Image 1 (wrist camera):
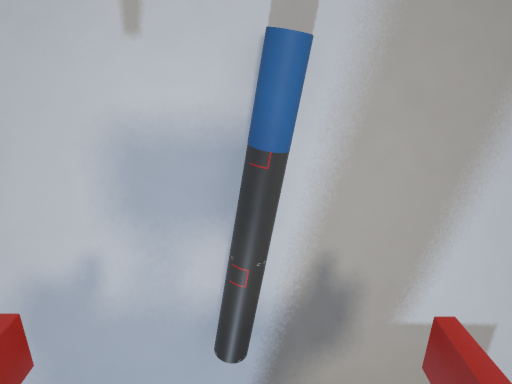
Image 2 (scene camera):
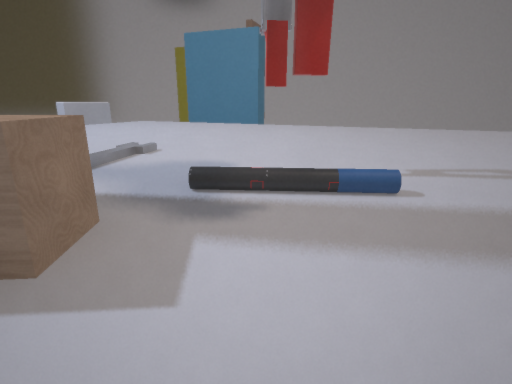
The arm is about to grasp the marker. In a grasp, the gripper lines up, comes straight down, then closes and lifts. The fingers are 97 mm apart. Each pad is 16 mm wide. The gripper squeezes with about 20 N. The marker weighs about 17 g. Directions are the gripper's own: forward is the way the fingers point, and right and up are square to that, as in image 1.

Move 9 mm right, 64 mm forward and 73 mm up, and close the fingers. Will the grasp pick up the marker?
Yes.

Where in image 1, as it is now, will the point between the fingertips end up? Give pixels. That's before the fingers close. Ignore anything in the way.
(264, 30)
